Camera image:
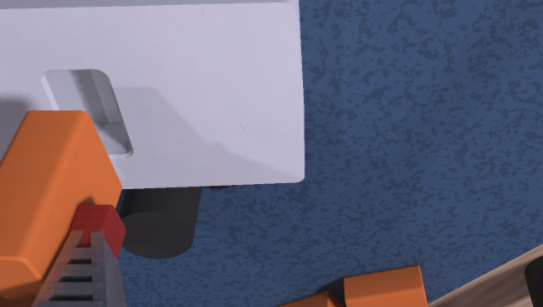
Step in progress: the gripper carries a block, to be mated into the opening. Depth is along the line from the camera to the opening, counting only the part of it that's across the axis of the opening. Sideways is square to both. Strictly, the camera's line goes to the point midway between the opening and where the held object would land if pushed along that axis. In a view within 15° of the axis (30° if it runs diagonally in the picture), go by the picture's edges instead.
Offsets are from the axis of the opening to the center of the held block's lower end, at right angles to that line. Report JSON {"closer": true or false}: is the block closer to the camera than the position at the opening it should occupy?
{"closer": true}

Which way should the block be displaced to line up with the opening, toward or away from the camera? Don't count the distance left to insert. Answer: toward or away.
away

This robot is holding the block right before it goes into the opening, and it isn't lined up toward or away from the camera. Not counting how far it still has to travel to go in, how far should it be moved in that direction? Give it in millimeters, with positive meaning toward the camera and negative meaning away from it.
-9 mm

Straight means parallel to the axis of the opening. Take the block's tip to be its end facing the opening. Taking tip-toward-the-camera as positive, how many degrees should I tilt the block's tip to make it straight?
-6 degrees

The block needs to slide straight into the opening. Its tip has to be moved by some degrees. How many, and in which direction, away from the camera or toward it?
6 degrees, away from the camera.
